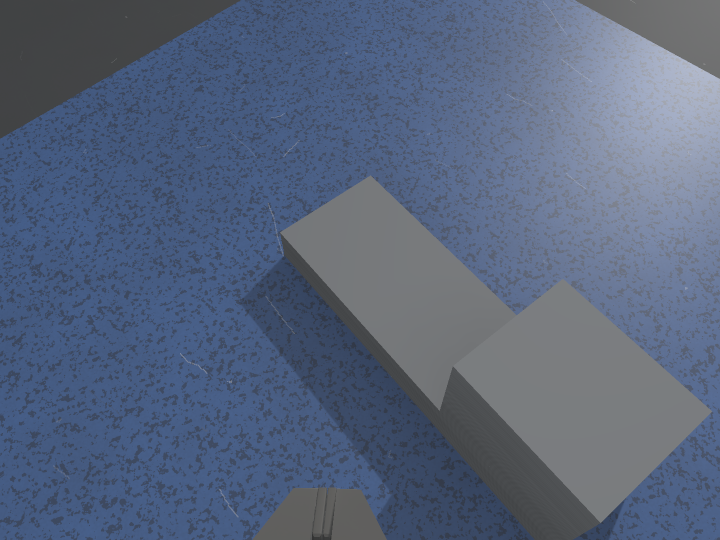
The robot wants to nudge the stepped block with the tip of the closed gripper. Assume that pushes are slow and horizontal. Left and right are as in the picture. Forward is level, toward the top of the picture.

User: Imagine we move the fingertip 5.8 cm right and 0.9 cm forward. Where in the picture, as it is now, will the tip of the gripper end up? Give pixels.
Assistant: [553, 459]

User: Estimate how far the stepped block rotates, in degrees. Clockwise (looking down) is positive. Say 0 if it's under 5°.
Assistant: -16

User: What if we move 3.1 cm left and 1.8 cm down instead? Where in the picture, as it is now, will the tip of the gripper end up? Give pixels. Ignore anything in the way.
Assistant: [218, 511]

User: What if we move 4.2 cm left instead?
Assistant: [157, 496]

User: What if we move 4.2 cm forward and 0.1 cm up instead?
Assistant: [331, 342]

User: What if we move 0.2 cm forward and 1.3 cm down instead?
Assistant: [330, 499]

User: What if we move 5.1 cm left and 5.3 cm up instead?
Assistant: [27, 431]
